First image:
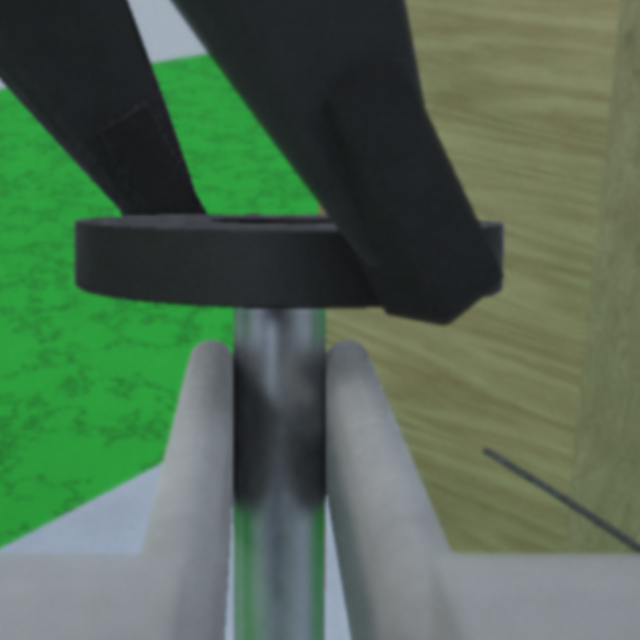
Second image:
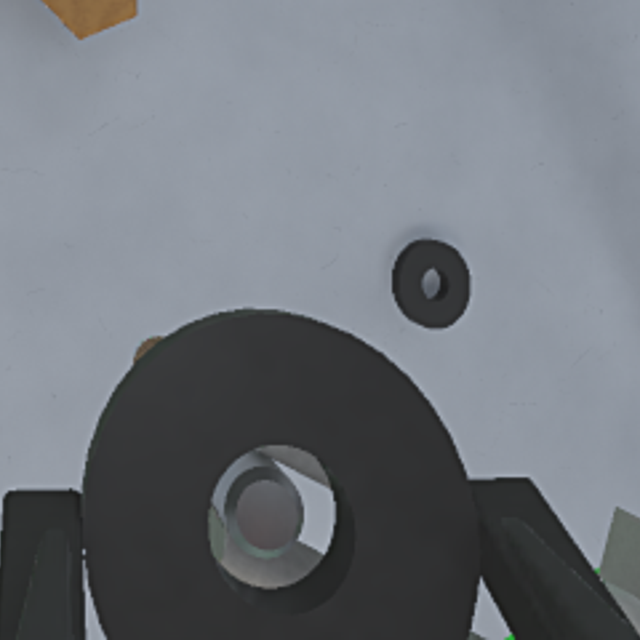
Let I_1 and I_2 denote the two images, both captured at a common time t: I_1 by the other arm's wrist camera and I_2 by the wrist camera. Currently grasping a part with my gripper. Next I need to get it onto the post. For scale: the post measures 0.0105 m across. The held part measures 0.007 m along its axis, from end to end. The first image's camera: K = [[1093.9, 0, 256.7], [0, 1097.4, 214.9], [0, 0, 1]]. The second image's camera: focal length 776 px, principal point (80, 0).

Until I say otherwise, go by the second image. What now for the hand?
It's lined up and straight, so guide it straight on.
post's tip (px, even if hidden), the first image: (279, 291)
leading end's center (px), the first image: (287, 284)
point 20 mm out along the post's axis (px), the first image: (279, 113)
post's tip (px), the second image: (266, 515)
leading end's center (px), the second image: (266, 507)
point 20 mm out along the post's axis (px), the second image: (316, 584)
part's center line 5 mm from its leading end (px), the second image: (277, 521)
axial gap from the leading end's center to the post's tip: 0.7 mm
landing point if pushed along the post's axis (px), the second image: (264, 505)
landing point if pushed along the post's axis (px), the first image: (287, 290)
